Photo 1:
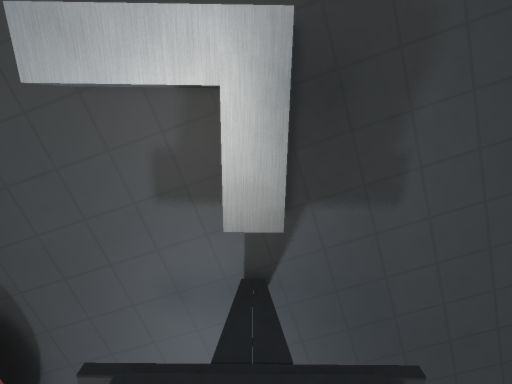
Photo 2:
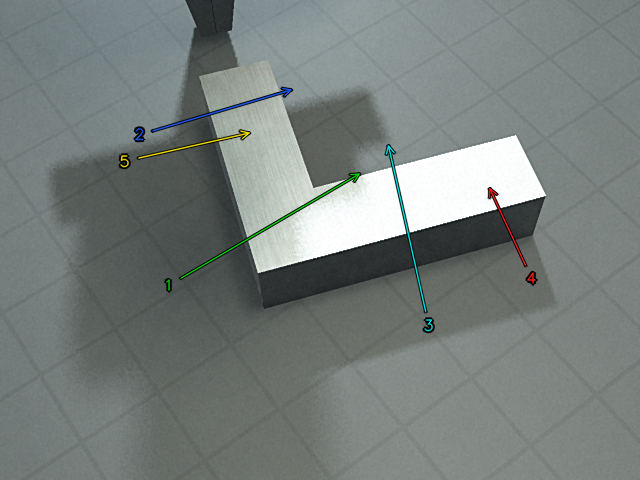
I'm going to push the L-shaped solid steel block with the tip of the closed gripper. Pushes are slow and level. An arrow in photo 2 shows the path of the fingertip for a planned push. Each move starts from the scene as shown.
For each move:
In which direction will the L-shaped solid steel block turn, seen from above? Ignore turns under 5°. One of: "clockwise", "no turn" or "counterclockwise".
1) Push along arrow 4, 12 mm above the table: counterclockwise
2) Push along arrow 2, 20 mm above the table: clockwise
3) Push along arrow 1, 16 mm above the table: no turn
